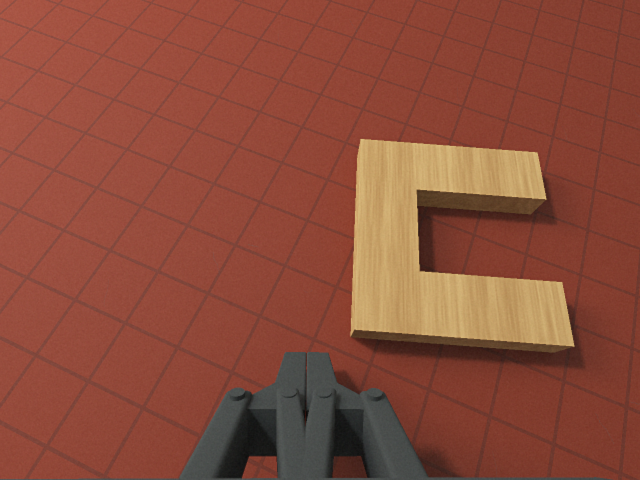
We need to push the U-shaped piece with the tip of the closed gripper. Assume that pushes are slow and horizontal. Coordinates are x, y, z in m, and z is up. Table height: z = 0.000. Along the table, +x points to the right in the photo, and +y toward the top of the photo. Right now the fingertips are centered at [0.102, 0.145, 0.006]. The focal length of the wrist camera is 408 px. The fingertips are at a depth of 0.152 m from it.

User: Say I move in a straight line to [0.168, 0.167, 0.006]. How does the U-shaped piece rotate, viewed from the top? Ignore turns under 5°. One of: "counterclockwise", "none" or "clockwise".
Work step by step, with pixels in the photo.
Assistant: The push goes from [306, 371] to [473, 313].
In the photo, it goes mostly right.
The center of mass is at [438, 237].
The push's line passes below the center of mass.
Pushing right, below the center of mass, turns it counterclockwise.
Answer: counterclockwise
